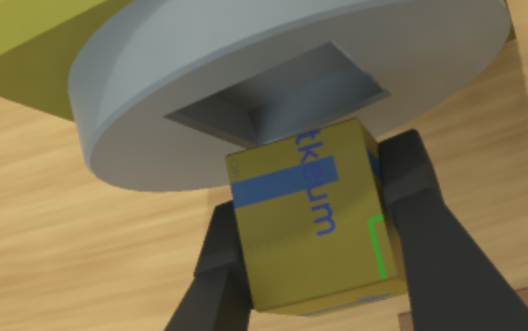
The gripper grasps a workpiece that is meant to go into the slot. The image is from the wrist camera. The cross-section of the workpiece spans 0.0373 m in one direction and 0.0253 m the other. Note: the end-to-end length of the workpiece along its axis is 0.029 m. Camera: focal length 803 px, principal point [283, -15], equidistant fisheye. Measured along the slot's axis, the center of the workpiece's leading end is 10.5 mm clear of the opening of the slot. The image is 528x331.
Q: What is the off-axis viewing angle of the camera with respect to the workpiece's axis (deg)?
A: 75
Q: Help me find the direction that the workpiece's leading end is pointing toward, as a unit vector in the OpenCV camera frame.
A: [-0.20, -0.86, 0.47]
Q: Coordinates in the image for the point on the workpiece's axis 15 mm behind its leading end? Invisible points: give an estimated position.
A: [333, 229]
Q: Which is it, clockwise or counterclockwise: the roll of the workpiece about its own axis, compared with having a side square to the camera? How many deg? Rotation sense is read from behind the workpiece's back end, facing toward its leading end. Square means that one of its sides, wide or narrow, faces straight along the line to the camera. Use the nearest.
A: 12° counterclockwise
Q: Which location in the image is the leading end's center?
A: [316, 157]
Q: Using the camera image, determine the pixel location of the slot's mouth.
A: [289, 105]
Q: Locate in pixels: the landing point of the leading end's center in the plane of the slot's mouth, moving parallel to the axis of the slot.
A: [299, 110]
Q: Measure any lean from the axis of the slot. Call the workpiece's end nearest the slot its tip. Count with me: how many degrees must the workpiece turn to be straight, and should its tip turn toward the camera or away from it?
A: 2 degrees, toward the camera.
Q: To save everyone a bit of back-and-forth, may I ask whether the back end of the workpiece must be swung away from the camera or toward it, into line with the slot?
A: Away
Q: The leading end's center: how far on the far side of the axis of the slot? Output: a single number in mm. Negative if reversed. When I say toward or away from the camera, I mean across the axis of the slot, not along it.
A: 5.6
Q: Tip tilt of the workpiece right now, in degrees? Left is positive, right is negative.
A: -6°
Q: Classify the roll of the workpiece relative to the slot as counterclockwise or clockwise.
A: clockwise
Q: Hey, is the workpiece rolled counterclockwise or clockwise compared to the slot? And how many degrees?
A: 4° clockwise
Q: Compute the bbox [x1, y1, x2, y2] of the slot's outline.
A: [170, 44, 386, 150]
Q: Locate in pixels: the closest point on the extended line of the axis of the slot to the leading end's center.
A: [306, 154]
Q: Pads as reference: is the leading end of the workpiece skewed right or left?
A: right
